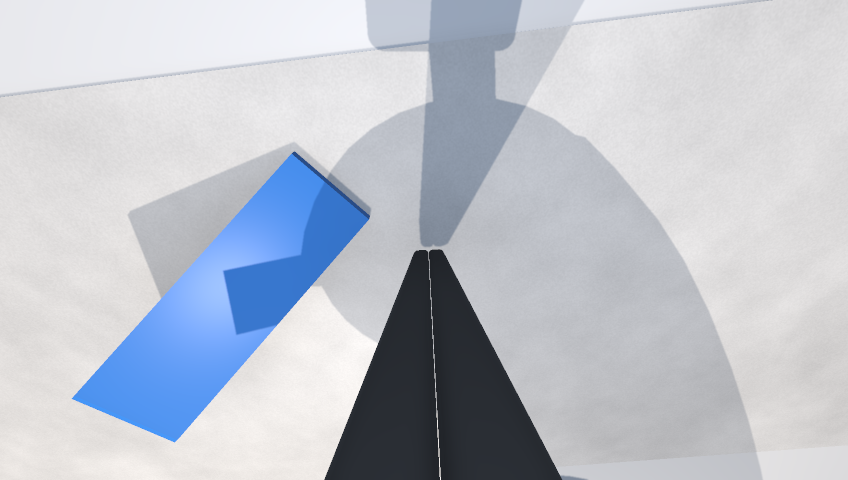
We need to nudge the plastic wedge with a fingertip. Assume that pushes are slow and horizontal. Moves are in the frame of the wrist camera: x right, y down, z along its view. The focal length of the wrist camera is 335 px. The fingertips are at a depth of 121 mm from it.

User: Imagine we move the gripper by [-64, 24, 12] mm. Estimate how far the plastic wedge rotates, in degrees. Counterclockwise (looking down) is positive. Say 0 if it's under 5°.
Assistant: 0

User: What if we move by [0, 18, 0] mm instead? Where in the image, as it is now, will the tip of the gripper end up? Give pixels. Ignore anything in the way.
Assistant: [429, 311]

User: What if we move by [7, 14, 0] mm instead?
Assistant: [448, 300]

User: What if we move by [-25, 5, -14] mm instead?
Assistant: [351, 281]
